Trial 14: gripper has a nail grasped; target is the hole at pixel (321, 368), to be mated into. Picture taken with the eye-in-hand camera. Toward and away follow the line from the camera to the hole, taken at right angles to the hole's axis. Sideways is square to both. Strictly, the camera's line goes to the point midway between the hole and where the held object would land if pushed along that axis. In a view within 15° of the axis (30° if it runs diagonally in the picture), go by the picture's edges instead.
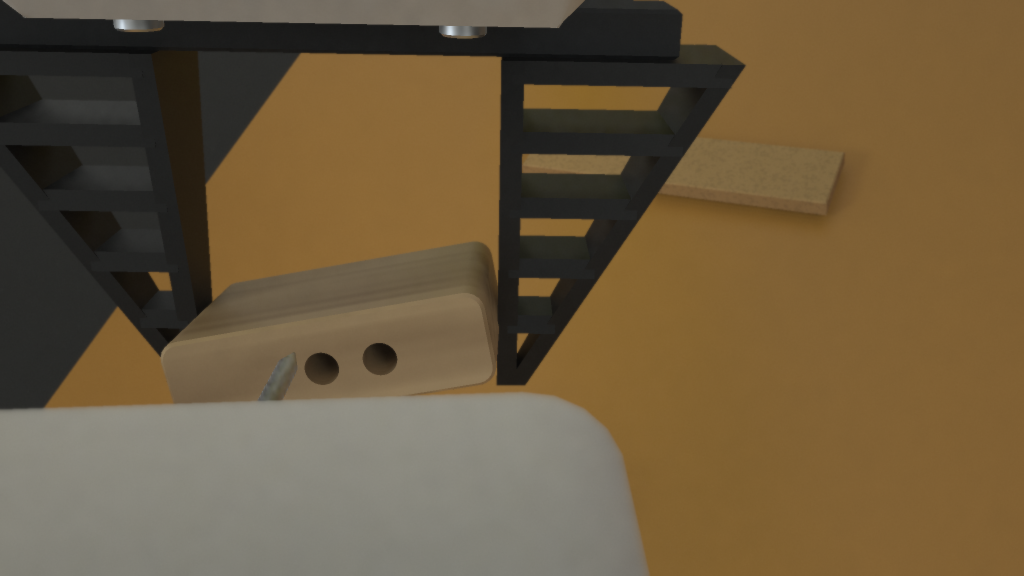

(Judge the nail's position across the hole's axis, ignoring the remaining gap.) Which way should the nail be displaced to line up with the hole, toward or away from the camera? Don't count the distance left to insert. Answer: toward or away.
away

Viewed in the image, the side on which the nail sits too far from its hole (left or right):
Left

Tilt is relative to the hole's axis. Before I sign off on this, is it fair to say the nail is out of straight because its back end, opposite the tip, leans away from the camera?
Yes

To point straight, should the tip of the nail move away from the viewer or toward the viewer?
away

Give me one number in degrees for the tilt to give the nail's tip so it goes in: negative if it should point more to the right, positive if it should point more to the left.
-3°
